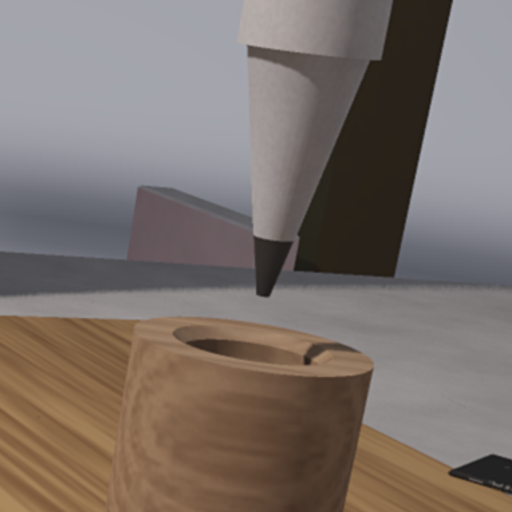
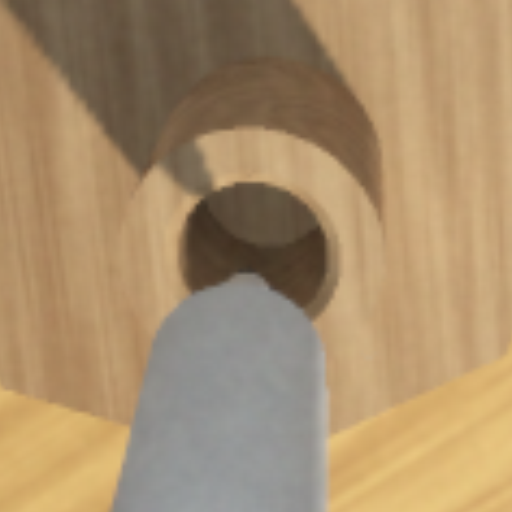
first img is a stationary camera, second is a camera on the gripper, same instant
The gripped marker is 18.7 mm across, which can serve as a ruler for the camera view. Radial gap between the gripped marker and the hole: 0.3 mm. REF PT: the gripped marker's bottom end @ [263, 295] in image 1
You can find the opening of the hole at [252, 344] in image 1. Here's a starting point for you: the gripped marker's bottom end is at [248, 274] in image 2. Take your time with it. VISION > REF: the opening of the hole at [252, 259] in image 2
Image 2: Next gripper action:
It's lined up and straight, so push it straight in.
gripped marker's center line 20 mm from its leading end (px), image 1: [289, 150]
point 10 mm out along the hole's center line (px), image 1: [265, 274]
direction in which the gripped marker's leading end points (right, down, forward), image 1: [-0.11, 0.93, 0.34]
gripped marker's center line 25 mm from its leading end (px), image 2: [240, 342]
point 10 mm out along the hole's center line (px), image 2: [247, 283]
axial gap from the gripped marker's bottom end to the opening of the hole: 7.0 mm
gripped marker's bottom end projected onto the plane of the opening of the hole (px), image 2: [252, 257]
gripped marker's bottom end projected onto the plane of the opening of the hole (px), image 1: [254, 344]
